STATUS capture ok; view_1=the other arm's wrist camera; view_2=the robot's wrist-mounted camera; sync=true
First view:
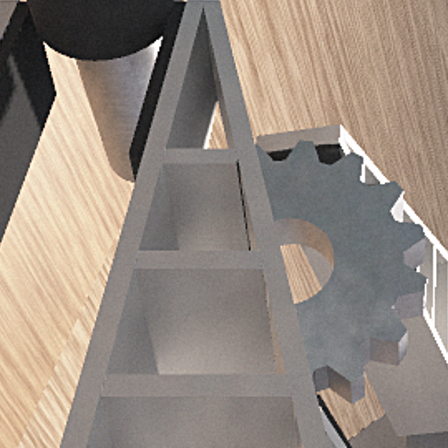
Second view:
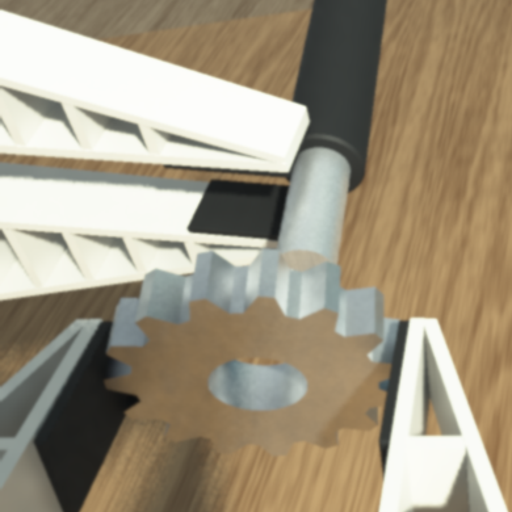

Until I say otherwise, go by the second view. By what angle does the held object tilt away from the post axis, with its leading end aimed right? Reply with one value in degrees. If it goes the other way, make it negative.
-4

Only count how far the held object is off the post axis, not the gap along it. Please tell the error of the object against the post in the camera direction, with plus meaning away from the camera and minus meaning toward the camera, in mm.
-15.1 mm

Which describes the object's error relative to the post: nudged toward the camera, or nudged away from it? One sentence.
It's nudged toward the camera.

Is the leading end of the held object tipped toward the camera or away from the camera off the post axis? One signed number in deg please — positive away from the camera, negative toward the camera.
-1

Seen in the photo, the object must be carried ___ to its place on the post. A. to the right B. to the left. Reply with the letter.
A

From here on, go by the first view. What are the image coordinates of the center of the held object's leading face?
(287, 260)

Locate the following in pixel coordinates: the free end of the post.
(150, 148)

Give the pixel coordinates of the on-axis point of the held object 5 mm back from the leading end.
(289, 275)

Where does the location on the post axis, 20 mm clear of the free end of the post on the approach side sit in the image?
(173, 230)

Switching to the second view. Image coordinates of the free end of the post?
(304, 270)

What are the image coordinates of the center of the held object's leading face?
(262, 339)

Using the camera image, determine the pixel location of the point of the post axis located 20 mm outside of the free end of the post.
(289, 358)

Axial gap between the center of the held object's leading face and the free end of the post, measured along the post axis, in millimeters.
28.0 mm

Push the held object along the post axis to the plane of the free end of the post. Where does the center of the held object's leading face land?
(288, 209)

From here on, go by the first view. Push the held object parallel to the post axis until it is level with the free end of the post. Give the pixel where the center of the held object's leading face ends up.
(267, 148)
